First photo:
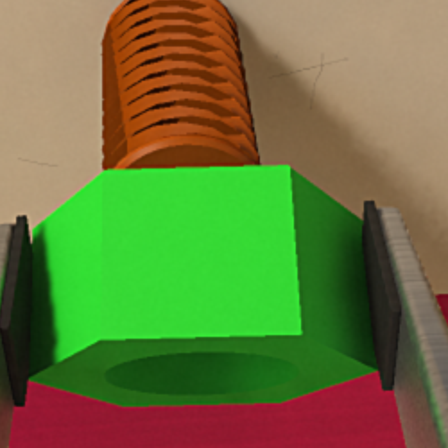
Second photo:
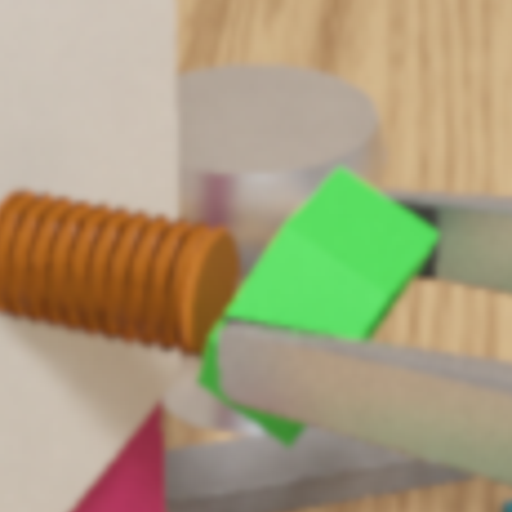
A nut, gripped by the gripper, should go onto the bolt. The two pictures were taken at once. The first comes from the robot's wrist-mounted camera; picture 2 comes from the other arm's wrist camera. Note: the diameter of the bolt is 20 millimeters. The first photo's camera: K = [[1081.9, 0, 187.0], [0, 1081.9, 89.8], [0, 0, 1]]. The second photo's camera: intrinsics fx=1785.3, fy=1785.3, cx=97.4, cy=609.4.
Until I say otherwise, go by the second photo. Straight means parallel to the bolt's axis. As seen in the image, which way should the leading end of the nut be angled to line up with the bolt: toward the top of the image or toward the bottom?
bottom

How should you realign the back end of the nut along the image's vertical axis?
Tilt it up

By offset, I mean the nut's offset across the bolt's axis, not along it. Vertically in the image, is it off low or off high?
High

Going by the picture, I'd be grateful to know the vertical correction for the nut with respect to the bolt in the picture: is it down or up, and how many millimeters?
Down, 4 mm

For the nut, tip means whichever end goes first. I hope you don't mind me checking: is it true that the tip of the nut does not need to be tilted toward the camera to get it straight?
Yes

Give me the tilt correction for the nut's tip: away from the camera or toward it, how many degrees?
Away from the camera, 12°

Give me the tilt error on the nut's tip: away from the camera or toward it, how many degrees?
Toward the camera, 12°

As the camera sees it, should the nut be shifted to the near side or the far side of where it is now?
the far side

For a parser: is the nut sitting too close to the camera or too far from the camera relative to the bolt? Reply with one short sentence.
It is too close to the camera.

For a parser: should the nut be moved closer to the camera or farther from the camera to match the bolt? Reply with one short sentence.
It should be moved farther from the camera.
